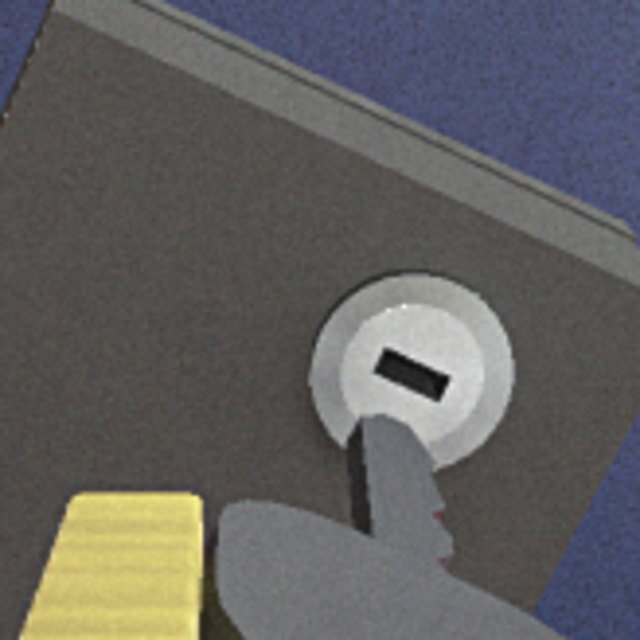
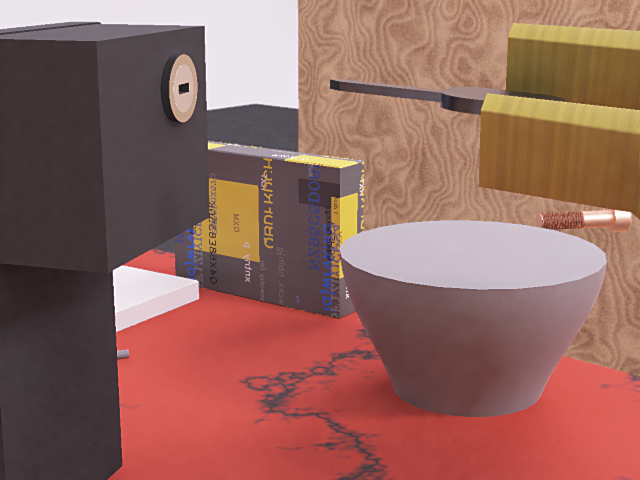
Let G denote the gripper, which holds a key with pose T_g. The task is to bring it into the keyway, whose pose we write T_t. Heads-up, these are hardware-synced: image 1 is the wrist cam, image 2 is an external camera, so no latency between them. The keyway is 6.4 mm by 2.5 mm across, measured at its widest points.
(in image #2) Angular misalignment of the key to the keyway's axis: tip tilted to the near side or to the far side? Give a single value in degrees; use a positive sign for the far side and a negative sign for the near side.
0
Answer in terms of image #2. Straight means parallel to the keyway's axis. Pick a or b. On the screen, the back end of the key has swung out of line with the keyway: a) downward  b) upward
a
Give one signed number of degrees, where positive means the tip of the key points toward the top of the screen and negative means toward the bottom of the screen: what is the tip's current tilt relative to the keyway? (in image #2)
4
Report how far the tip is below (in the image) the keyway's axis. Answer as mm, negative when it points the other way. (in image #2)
-2.4
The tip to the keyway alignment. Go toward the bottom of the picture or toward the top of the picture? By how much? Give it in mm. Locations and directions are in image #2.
2.4 mm down
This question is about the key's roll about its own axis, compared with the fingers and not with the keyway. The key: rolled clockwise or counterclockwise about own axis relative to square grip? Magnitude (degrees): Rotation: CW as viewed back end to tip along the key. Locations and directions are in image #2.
27 deg clockwise
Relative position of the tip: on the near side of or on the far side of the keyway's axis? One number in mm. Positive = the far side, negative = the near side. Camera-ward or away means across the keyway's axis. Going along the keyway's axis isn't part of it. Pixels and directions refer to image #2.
-7.7
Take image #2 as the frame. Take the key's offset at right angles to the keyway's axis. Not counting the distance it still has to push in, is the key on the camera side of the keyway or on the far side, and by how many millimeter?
On the camera side, 7.7 mm.
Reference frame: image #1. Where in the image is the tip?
(390, 433)
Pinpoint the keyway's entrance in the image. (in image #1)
(412, 375)
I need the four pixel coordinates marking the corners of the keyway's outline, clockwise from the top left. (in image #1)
(384, 346), (452, 377), (439, 403), (371, 372)
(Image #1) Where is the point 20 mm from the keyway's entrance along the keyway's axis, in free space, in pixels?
(434, 437)
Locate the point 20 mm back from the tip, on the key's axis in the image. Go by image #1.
(405, 539)
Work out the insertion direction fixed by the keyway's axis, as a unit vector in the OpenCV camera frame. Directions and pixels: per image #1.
[-0.03, -0.34, 0.94]
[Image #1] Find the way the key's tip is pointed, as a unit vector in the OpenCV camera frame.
[0.00, -0.40, 0.92]
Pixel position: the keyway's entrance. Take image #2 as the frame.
(183, 88)
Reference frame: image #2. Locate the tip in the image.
(331, 83)
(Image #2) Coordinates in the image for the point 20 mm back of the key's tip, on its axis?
(413, 92)
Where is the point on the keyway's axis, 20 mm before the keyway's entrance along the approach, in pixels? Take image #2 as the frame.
(257, 91)
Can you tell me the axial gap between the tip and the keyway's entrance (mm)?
41.3
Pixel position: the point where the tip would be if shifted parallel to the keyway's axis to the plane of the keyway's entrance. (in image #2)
(170, 78)
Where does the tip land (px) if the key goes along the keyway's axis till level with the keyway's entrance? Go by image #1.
(351, 303)
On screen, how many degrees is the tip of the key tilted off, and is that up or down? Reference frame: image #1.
4°, up
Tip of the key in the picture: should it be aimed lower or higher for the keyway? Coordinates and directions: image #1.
lower
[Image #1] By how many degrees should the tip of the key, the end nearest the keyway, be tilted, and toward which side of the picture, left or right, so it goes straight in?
2° to the left
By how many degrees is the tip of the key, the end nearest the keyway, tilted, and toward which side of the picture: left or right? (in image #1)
2° to the right
